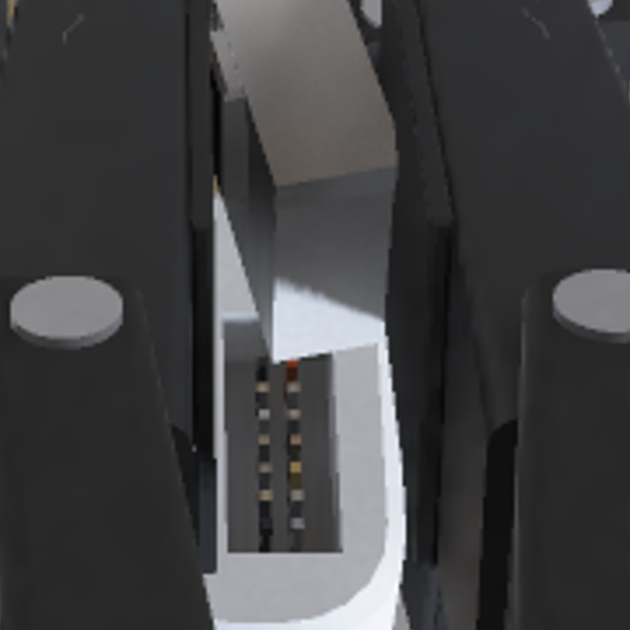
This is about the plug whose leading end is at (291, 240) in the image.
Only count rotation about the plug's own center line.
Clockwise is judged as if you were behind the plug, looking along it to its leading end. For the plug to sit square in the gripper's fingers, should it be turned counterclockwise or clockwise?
Clockwise

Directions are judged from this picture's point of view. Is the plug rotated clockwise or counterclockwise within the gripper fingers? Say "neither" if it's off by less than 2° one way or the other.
Counterclockwise

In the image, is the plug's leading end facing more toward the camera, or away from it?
Away
